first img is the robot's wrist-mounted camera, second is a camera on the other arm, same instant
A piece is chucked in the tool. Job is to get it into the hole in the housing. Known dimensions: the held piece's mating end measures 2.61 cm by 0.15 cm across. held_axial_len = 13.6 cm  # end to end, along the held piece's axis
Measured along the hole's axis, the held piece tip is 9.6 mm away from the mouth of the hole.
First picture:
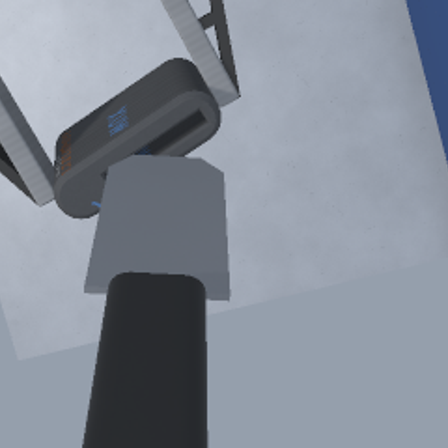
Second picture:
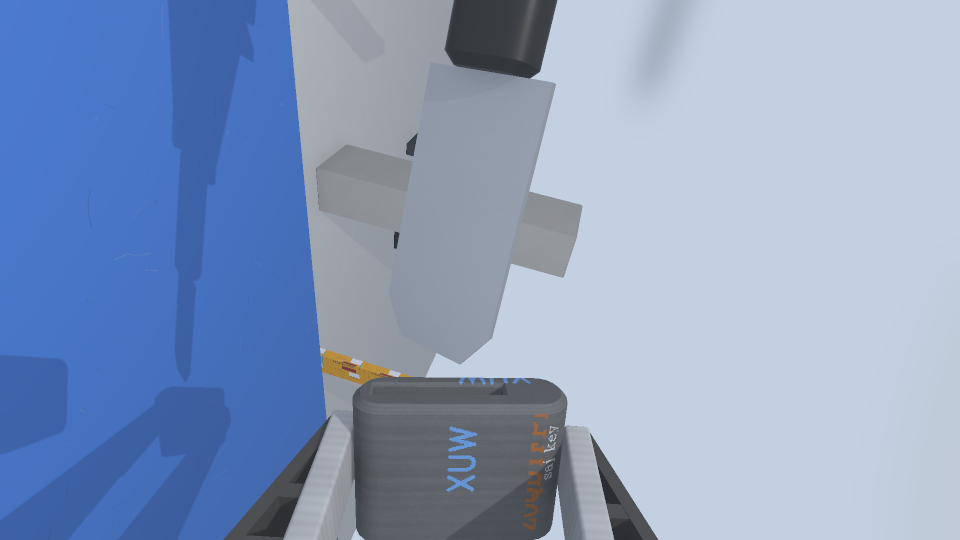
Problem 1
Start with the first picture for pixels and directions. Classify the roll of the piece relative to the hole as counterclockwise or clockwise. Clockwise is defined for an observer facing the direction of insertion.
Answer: Clockwise

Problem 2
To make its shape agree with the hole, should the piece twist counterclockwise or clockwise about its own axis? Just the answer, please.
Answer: Counterclockwise

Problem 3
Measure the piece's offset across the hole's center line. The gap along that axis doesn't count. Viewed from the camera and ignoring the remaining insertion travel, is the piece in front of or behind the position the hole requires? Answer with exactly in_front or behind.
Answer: in_front

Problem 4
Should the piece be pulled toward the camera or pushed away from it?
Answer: pushed

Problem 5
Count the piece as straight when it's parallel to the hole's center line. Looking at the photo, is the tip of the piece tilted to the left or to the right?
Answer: To the right.

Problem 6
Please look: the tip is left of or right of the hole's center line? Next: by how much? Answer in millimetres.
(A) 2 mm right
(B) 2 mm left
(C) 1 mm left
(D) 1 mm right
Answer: A

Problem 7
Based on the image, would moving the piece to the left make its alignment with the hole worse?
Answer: No

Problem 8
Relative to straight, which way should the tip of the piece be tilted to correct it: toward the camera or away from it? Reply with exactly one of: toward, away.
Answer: away
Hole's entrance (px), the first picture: [156, 149]
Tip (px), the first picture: [167, 157]
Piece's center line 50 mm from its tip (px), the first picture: [158, 274]
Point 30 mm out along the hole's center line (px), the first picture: [168, 195]
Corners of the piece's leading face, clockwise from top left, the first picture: [133, 154], [201, 158], [200, 160], [133, 157]
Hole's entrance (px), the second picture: [438, 388]
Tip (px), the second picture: [430, 348]
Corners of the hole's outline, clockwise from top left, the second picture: [374, 383], [501, 384], [503, 393], [372, 392]
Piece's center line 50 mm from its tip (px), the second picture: [482, 108]
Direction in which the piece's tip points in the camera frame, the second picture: [-0.22, 0.94, 0.27]
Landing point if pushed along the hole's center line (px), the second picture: [429, 388]
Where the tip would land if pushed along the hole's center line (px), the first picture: [163, 144]
